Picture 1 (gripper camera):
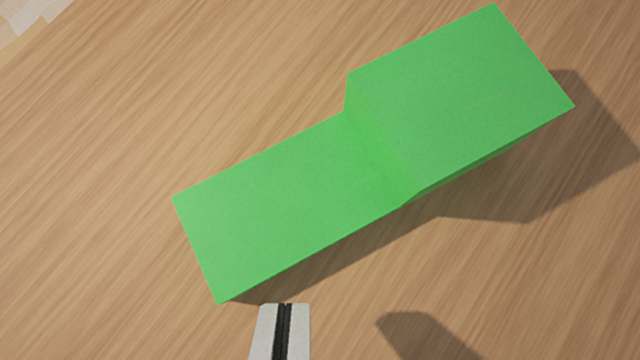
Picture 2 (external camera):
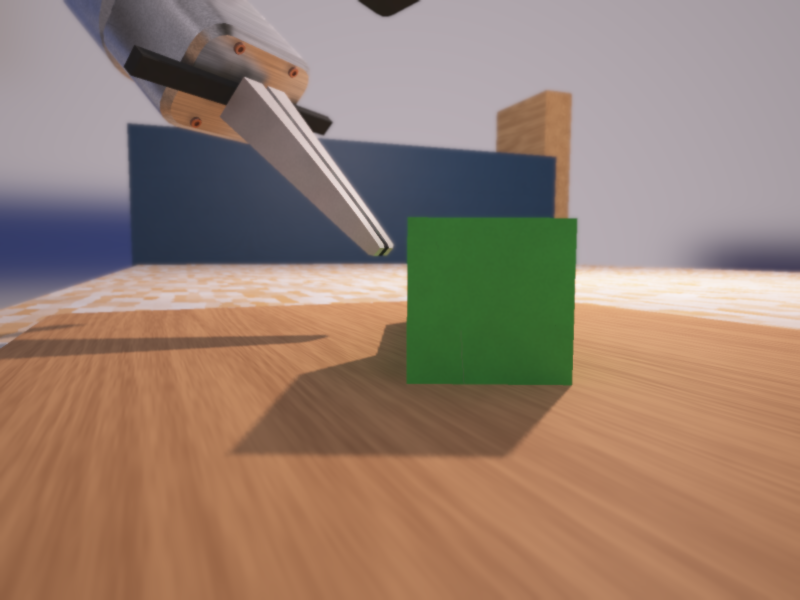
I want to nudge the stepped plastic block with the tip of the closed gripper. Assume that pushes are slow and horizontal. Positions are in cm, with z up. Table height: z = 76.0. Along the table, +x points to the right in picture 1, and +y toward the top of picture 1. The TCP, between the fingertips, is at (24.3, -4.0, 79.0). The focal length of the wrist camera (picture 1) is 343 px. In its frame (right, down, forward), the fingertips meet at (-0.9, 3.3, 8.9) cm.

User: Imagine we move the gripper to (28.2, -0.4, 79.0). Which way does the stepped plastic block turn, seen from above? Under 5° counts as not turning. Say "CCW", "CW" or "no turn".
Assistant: CCW

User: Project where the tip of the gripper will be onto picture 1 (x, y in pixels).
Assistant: (427, 173)

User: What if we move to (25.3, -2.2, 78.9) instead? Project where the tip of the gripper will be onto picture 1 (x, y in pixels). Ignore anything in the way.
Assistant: (324, 240)

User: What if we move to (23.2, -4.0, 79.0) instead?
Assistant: (245, 308)

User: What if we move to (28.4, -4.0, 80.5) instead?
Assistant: (466, 316)

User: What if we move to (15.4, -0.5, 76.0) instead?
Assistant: (58, 200)
